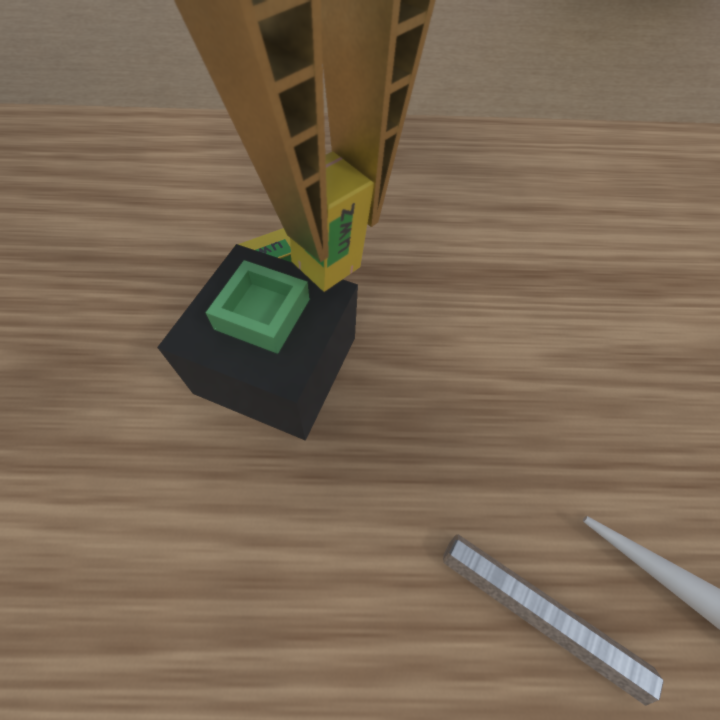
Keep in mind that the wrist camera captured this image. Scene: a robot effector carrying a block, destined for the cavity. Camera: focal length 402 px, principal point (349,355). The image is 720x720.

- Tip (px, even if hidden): (326,265)
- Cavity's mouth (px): (257,296)
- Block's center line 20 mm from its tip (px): (328,211)
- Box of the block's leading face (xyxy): [294, 242, 357, 290]
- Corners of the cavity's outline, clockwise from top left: (247,270), (293,286), (268,325), (221,307)
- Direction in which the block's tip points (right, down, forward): [-0.09, 0.48, 0.87]
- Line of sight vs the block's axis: 41°
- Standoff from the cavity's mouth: 2 mm
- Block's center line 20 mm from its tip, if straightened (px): (323,210)
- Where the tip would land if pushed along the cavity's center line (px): (326,269)

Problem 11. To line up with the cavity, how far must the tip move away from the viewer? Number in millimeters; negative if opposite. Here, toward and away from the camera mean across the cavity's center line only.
-7

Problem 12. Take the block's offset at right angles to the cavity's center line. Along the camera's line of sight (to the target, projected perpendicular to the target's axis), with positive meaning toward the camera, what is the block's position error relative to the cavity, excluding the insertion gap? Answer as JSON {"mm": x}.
{"mm": -7}

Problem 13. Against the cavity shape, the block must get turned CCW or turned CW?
CCW

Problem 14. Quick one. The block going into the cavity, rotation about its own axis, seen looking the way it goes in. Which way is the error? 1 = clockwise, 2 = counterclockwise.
1

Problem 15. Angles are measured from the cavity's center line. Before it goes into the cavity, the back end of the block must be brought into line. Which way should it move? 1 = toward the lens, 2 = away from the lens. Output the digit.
2

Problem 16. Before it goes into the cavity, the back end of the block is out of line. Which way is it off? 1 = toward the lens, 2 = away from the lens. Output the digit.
1

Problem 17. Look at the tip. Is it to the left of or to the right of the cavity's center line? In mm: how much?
21 mm right

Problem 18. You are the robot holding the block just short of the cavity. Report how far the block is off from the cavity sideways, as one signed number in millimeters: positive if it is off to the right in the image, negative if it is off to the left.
+21 mm
